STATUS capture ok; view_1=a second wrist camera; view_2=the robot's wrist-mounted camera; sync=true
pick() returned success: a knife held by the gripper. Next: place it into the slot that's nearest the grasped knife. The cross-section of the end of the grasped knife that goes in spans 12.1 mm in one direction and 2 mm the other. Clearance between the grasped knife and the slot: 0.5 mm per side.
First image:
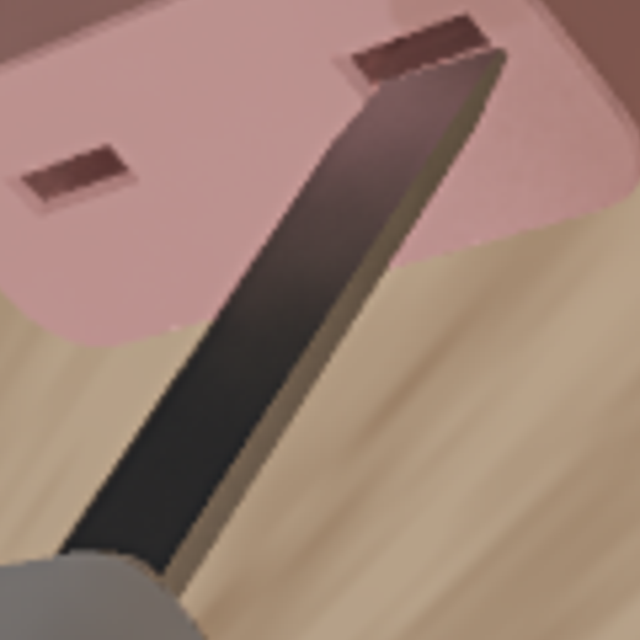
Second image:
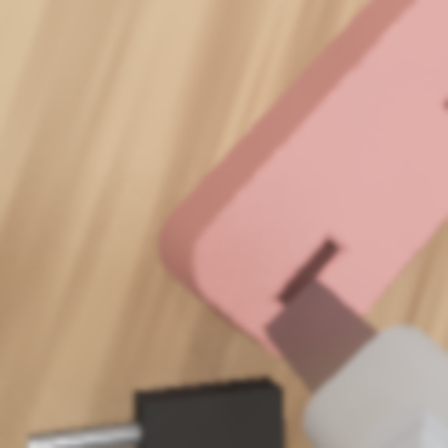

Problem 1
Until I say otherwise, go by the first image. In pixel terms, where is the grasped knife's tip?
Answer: (445, 69)

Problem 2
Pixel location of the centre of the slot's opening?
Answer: (413, 57)

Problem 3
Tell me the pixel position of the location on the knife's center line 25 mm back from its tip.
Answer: (303, 288)

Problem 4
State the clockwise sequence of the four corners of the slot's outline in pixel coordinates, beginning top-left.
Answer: (342, 63), (462, 20), (486, 51), (367, 92)

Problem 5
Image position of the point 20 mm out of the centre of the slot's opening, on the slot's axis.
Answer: (291, 236)

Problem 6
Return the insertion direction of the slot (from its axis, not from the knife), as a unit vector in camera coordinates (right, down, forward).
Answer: [0.47, -0.68, 0.56]

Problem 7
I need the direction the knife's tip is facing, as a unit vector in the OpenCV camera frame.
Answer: [0.44, -0.64, 0.63]

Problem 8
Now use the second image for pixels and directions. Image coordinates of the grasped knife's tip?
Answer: (291, 304)

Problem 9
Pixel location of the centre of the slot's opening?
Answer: (309, 274)

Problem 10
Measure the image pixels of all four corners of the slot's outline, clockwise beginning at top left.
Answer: (329, 237), (342, 249), (289, 310), (275, 299)

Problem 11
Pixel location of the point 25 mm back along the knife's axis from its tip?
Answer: (323, 339)

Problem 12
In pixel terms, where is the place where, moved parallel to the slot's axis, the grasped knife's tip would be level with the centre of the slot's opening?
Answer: (285, 302)

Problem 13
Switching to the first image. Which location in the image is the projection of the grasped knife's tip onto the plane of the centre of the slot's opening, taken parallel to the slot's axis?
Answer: (467, 36)

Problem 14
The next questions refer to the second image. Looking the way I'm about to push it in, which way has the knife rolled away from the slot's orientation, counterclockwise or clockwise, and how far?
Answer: Clockwise, 5°.

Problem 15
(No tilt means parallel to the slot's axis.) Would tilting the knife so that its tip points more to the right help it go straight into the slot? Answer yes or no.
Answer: no

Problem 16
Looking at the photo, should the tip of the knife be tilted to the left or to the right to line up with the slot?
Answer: To the left.

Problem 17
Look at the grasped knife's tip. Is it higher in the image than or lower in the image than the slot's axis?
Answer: Lower

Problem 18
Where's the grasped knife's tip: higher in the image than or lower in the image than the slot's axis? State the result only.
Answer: Lower

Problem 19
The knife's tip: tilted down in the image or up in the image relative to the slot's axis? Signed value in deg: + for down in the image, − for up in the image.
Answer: -5

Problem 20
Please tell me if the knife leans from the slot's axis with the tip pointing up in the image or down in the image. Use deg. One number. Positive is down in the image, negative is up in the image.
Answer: -5
